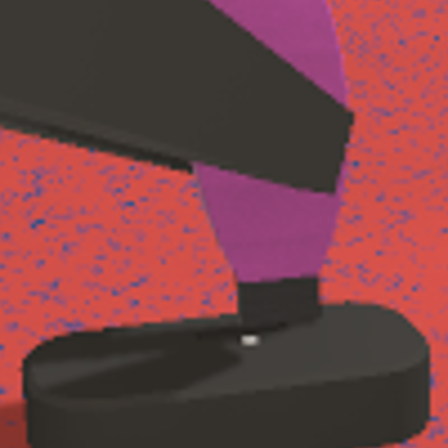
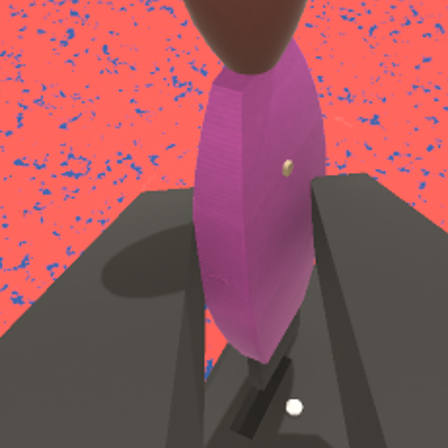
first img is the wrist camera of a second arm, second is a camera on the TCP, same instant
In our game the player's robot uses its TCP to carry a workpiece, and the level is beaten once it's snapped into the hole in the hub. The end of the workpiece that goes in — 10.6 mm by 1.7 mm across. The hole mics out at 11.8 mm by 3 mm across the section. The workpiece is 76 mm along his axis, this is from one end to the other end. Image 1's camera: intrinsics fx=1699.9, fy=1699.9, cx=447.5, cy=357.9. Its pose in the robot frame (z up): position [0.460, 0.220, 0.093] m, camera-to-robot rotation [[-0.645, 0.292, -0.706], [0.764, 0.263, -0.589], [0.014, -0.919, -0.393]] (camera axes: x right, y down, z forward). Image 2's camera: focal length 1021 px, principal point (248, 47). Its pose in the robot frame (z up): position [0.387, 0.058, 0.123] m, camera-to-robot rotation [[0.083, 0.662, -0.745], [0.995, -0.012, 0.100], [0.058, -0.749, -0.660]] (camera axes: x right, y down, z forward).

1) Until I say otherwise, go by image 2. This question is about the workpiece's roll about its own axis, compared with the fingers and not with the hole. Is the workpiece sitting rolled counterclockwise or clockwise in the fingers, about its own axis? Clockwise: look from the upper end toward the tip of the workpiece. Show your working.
Across its tip, its midline runs from (270, 353) to (281, 358)
Square in the fingers, that would run from (269, 356) to (282, 355)
So it's rolled about 31° clockwise
Answer: Clockwise
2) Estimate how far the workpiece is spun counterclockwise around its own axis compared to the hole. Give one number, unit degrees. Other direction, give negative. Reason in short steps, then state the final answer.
Across its tip, its midline runs from (270, 353) to (281, 358)
Matched to the hole, that would run from (270, 353) to (281, 357)
So it's rolled about 2° clockwise
Answer: -2
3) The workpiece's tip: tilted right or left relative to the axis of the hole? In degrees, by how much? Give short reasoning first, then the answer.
Tip at (276, 355)
50 mm back along its center line: (250, 40)
If it were straight, that would be at (316, 56)
The difference has a component of 68.2 px left
At about 10.77 px/mm, that's 68.2 / 10.77 = 6.3 mm
Its upper end leans asin(6.3 / 50) = 7° that way, so its tip points right
Answer: Right, 7 deg
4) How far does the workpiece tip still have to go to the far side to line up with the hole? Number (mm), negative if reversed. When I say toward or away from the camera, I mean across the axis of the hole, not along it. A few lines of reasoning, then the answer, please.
Image 2: tip at (276, 355), hole at (261, 393)
Image 1: tip at (280, 321), hole at (241, 330)
Let g be the gap along the axis, d the offset away from image 2's camera, and s the offset to the right in image 2
s ≈ 1.2 mm
In image 2 it looks 4.6 mm out along the axis: 0.5 g + 0.86 d - 0.01 s = 4.6
In image 1 it looks 0.9 mm out along the axis: 0.93 g + 0.19 d - 0.32 s = 0.9
Solving: g = 0.3 mm, d = 5.2 mm
Answer: -5.2
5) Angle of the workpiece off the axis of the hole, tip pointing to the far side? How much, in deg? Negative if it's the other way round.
-2
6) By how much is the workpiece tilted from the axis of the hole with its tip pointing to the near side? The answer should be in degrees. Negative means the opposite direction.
2
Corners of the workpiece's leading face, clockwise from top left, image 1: (241, 324), (317, 315), (320, 318), (243, 327)
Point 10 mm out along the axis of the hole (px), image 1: (238, 256)
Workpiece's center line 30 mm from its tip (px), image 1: (264, 87)
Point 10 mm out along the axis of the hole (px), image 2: (267, 347)
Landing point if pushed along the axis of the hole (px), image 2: (275, 357)
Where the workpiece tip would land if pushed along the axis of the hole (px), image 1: (280, 324)
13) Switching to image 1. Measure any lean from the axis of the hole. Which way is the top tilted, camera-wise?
Away from the camera.
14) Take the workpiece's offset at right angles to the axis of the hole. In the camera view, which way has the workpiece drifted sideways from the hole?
To the right
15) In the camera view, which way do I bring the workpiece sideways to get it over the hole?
To the left
